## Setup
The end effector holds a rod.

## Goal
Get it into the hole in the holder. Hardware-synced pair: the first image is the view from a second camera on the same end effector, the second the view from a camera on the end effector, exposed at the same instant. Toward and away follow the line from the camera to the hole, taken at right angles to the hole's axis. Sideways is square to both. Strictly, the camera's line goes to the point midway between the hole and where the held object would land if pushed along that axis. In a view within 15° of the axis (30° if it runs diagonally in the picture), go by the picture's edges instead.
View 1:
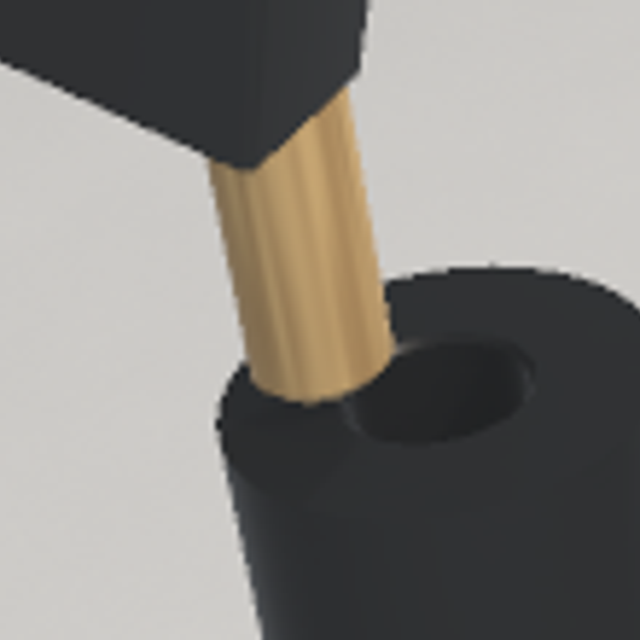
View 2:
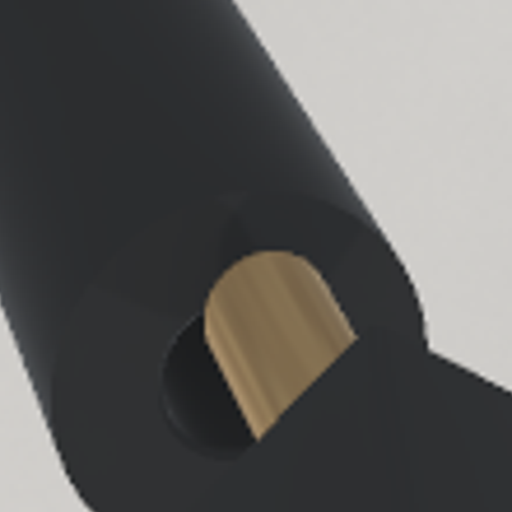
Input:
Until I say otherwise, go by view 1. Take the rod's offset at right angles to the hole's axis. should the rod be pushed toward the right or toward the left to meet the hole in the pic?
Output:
toward the right
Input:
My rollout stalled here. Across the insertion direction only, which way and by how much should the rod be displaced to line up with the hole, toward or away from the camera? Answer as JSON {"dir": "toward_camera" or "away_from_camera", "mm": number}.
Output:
{"dir": "toward_camera", "mm": 0.7}
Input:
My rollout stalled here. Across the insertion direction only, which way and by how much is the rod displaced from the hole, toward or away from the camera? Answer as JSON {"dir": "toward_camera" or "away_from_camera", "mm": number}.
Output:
{"dir": "away_from_camera", "mm": 0.7}
